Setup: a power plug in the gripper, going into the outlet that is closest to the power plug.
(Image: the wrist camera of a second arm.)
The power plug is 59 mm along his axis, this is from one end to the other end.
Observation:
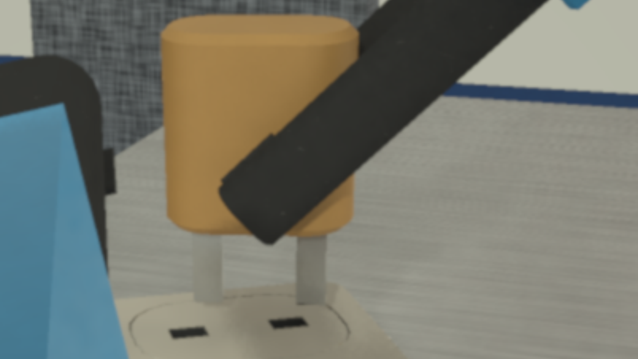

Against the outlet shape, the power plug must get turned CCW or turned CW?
CCW
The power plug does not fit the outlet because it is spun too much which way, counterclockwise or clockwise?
clockwise
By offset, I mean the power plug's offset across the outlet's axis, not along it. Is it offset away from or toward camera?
Away
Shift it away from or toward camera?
Toward
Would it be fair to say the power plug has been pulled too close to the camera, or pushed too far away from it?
pushed
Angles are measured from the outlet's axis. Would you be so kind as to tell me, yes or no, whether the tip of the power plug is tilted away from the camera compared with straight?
Yes
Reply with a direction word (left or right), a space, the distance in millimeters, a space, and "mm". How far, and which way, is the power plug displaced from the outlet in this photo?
right 4.6 mm
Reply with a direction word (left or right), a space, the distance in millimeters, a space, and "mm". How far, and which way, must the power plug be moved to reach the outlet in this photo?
left 4.6 mm
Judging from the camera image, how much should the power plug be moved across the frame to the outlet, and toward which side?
4.6 mm toward the left
